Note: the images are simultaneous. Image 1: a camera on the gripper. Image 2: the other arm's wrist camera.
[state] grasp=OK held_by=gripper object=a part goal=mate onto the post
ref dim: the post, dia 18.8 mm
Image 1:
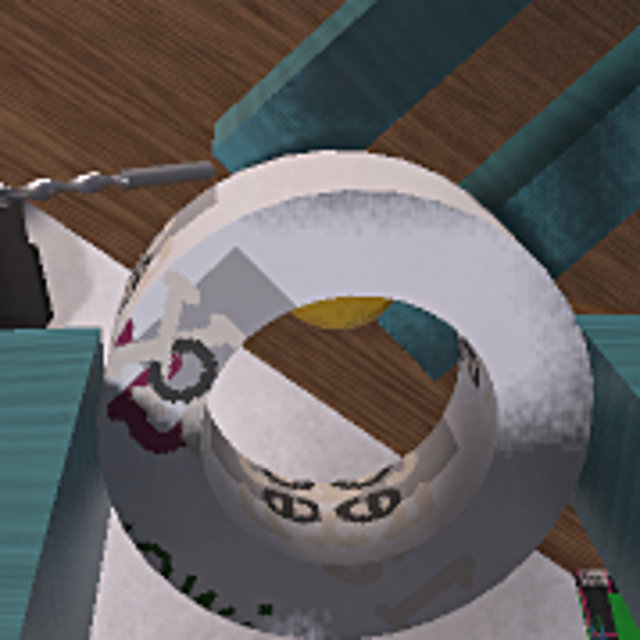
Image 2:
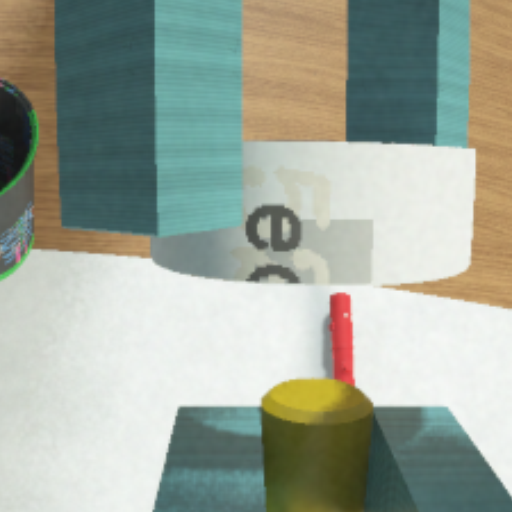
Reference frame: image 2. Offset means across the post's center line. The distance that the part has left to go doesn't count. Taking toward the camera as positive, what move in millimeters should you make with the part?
6 mm

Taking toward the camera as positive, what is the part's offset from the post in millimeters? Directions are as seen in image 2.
-6 mm

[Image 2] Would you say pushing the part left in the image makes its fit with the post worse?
Yes

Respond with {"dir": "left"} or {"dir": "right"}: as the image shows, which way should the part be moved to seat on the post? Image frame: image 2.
{"dir": "right"}
